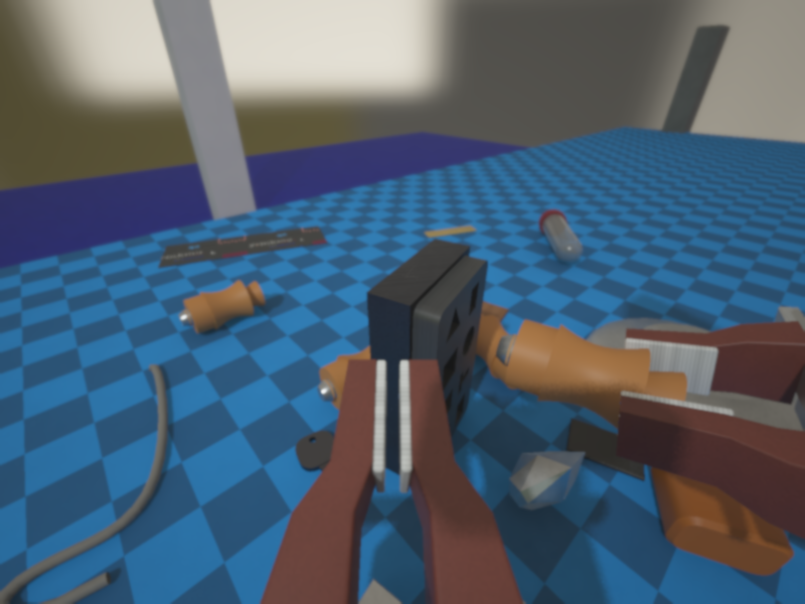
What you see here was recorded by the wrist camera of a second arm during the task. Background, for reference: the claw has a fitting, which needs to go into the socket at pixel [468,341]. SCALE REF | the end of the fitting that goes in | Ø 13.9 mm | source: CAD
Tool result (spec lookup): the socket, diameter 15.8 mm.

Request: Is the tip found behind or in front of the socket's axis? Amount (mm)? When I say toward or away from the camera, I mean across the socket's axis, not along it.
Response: in front, 18.6 mm
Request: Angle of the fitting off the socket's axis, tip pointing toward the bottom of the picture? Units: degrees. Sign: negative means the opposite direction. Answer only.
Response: 0.0
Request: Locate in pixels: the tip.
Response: (499, 346)
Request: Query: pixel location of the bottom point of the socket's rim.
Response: (463, 356)
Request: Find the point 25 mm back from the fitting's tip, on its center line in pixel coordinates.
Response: (561, 366)
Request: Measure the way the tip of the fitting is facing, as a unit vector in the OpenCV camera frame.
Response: [-0.86, -0.26, 0.43]
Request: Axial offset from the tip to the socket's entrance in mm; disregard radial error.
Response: 17.5 mm
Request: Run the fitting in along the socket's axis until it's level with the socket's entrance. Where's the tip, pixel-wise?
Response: (460, 334)
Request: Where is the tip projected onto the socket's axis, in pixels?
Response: (503, 352)
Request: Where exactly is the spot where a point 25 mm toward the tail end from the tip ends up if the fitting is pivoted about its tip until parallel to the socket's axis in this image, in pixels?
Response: (561, 366)
